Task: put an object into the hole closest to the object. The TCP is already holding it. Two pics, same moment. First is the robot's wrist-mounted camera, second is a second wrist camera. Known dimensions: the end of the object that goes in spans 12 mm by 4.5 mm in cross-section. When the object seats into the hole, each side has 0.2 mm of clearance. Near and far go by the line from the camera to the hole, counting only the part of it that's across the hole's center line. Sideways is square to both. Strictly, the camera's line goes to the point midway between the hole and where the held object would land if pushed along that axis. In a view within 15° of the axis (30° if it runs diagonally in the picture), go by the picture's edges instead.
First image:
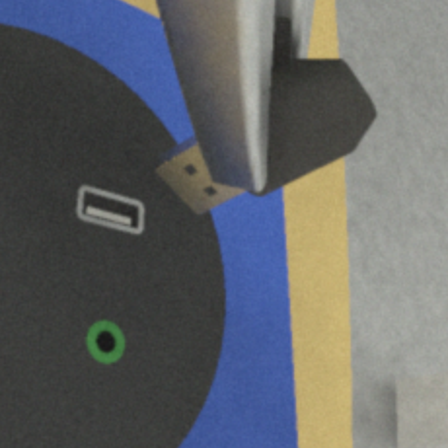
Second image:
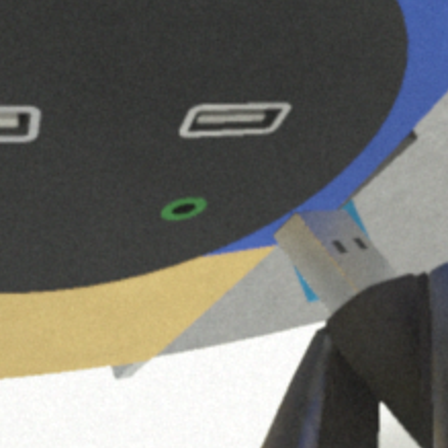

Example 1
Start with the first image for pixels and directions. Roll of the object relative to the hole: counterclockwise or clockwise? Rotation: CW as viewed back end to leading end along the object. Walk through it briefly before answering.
Across its leading end, its midline runs from [156, 162] to [200, 208]
Matched to the hole, that would run from [154, 174] to [201, 197]
So it's rolled about 25° clockwise
Final answer: Clockwise
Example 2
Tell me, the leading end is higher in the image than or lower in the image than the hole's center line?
Lower
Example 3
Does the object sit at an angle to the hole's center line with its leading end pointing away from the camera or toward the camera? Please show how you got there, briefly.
Leading end at [178, 186]
30 mm back along its center line: [324, 106]
If it were straight, that would be at [303, 113]
The difference has a component of 26.6 px away from the camera
At about 3.61 px/mm, that's 26.6 / 3.61 = 7.4 mm
Its back end leans asin(7.4 / 30) = 14° that way, so its leading end points toward the camera
Final answer: Toward
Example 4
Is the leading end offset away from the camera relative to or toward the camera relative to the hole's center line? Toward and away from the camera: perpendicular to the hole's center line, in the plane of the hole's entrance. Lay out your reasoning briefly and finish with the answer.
The first image: leading end at [178, 186], hole at [111, 210]
The second image: leading end at [310, 221], hole at [235, 119]
Let g be the gap along the axis, d the offset away from the first image's camera, and s the offset downward in the first image
s ≈ 2.9 mm
In the first image it looks 12.2 mm out along the axis: 0.58 g + 0.81 d - 0.02 s = 12.2
In the second image it looks 14.6 mm out along the axis: 0.87 g - 0.1 d + 0.49 s = 14.6
Solving: g = 15.6 mm, d = 4.0 mm
Final answer: Away
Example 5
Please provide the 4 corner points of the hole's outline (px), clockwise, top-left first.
[83, 190], [139, 206], [138, 229], [81, 214]
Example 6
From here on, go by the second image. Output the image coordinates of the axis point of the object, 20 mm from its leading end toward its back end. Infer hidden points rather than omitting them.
[414, 350]
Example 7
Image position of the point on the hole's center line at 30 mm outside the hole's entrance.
[319, 341]
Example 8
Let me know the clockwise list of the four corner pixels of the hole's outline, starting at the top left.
[197, 109], [284, 107], [269, 128], [186, 132]
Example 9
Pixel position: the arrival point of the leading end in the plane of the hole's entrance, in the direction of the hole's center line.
[269, 116]
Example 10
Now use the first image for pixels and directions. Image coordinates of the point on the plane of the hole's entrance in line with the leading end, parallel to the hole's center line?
[133, 214]
